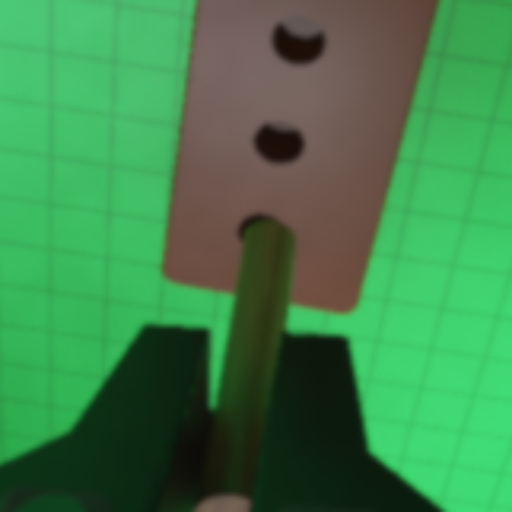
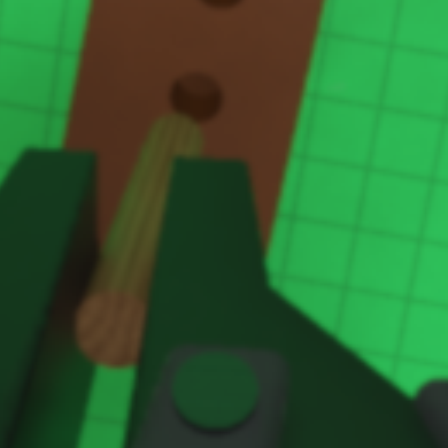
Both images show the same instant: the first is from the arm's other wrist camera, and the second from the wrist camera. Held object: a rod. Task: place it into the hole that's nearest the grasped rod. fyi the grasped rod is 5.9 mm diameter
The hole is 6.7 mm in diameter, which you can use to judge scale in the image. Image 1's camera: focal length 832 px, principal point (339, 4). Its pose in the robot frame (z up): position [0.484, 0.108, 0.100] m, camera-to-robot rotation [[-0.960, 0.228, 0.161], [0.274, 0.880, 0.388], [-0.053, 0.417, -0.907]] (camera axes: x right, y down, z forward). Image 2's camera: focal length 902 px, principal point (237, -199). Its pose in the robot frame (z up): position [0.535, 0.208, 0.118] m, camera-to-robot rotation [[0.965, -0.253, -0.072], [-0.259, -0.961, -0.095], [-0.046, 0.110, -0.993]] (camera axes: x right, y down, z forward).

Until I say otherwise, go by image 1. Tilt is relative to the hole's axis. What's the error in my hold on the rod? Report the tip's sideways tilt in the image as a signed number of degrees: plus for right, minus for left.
-2°
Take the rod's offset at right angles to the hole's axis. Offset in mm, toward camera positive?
-2.1 mm
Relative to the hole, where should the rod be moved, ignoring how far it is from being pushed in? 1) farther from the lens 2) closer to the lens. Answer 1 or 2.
2
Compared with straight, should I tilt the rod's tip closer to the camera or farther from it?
Farther from the camera.
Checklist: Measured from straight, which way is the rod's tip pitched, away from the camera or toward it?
The tip is pitched 2° toward the camera.
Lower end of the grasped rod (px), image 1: (270, 240)
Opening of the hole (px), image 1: (279, 143)
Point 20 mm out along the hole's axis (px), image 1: (256, 249)
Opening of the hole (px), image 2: (196, 97)
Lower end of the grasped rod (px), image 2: (175, 140)
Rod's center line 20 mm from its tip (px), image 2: (142, 244)
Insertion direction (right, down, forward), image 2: [0.05, -0.11, 0.99]
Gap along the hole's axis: 15.8 mm
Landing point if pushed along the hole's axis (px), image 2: (189, 79)
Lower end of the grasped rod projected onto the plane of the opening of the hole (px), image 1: (286, 158)
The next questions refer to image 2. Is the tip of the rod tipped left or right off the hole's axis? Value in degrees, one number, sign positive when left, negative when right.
-2
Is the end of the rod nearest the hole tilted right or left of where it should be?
right
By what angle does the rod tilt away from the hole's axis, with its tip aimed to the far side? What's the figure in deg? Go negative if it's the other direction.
2
